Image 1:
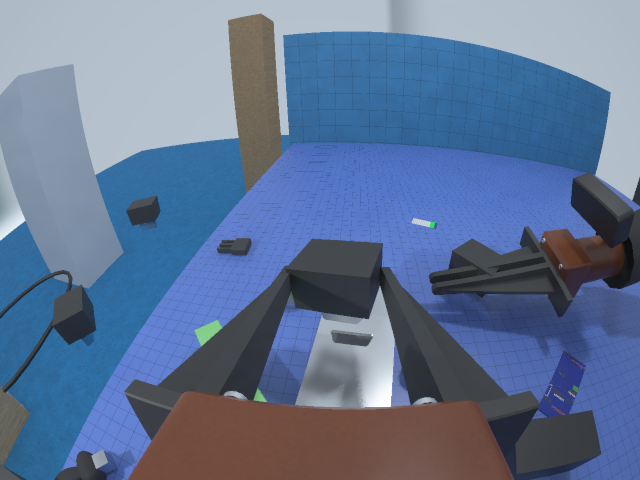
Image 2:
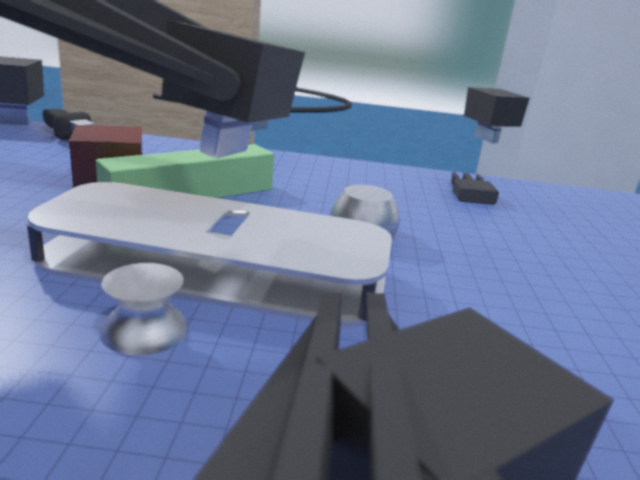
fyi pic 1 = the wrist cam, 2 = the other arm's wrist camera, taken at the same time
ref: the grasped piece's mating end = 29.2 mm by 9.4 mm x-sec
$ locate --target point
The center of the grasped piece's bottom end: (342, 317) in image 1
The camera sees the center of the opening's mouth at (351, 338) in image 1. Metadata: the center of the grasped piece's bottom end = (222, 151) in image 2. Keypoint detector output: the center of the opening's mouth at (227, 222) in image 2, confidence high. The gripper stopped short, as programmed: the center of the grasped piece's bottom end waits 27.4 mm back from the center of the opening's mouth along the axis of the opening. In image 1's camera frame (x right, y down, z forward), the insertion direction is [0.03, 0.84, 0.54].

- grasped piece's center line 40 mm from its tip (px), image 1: (337, 261)
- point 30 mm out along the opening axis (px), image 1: (353, 309)
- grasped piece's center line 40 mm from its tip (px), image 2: (240, 47)
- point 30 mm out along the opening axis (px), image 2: (230, 151)
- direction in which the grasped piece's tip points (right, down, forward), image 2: [-0.23, 0.92, 0.33]
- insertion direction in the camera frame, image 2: [-0.10, 0.91, 0.41]
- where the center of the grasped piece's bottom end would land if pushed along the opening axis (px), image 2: (220, 215)
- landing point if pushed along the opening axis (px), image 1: (341, 343)
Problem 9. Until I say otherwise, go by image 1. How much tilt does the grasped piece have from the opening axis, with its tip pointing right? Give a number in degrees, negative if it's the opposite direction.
+5
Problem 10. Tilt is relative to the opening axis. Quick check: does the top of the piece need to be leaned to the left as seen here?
No.
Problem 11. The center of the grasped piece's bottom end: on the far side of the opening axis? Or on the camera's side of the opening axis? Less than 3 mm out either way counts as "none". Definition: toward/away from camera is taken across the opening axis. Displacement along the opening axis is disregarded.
camera's side
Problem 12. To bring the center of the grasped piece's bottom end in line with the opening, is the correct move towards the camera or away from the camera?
away
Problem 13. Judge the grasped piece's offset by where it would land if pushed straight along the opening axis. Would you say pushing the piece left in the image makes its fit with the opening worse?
Yes
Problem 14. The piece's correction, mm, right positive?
6.7 mm
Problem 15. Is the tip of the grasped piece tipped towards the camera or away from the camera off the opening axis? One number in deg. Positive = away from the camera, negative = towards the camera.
-7
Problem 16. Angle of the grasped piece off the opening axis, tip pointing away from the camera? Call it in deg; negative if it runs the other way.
-7
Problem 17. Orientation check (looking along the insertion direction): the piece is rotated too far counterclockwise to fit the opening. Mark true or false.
False
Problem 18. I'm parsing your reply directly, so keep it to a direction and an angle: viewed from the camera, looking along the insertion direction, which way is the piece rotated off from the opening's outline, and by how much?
clockwise 8°
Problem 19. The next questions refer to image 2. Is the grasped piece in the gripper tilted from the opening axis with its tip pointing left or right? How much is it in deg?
left, 8°
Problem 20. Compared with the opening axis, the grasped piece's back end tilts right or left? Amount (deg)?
right, 8°
